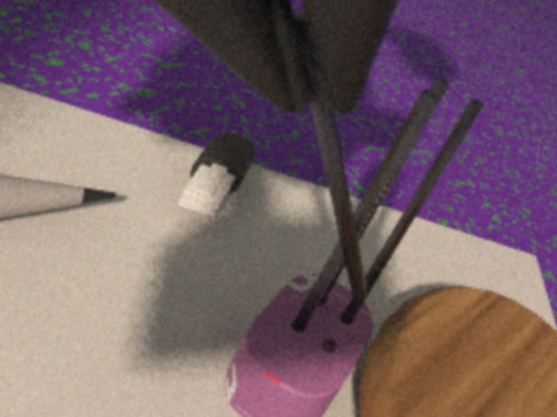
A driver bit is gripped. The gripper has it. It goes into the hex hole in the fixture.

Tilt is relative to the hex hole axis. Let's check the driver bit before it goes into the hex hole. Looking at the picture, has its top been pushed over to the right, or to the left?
Left
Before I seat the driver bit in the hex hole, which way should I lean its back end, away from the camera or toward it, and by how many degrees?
Away from the camera, by 22 degrees.
